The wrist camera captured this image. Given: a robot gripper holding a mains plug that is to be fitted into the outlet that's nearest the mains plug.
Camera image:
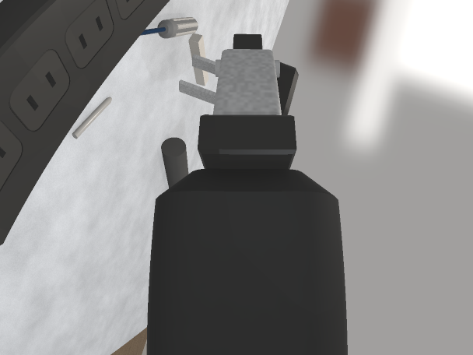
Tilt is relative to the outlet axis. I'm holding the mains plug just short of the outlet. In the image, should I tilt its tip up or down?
Down

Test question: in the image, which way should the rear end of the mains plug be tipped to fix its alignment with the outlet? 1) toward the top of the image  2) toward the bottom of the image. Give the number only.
1

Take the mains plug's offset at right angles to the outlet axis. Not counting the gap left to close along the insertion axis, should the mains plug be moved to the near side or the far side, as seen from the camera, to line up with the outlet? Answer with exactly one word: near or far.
far

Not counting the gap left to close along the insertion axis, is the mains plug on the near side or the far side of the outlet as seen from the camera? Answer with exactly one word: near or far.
near

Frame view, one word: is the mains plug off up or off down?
down

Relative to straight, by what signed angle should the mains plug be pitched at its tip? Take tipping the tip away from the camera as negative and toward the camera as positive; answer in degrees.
-9°

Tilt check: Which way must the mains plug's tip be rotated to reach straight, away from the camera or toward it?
The tip must be rotated 9° away from the camera.

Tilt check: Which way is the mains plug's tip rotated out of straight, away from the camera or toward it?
The tip is rotated 9° toward the camera.
